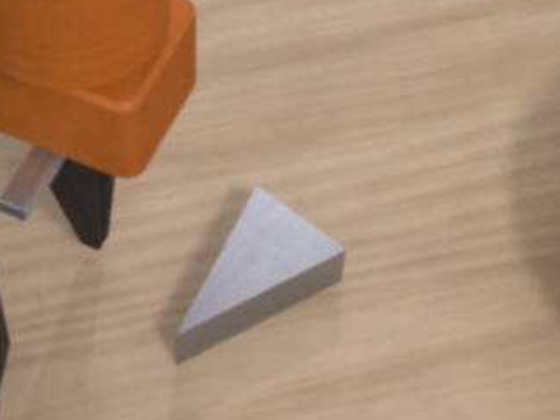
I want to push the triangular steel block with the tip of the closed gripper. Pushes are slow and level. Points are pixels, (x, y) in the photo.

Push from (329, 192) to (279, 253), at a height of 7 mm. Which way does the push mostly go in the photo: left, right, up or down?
down

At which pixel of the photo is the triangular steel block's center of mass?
(259, 271)

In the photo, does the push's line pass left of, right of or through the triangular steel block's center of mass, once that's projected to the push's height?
Through it

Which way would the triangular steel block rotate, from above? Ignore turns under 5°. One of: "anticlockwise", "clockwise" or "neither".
neither
